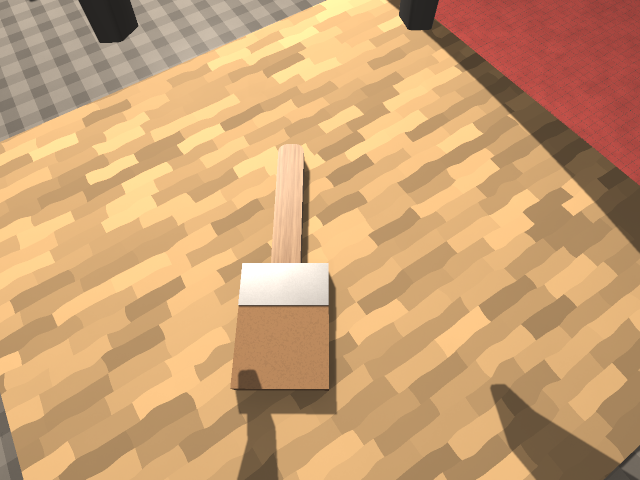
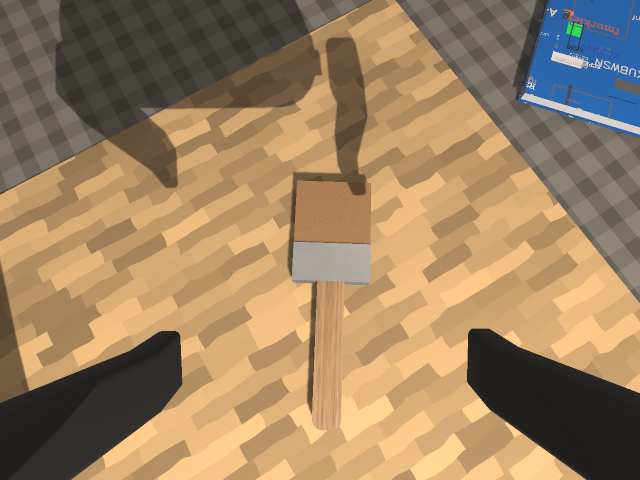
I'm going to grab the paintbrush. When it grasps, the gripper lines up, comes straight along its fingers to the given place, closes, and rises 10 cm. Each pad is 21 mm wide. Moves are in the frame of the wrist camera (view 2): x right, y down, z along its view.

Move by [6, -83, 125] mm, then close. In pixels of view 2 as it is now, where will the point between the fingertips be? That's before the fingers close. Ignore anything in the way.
[331, 177]

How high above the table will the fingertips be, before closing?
32 mm

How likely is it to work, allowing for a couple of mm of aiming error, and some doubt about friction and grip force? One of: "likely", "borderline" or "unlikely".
unlikely
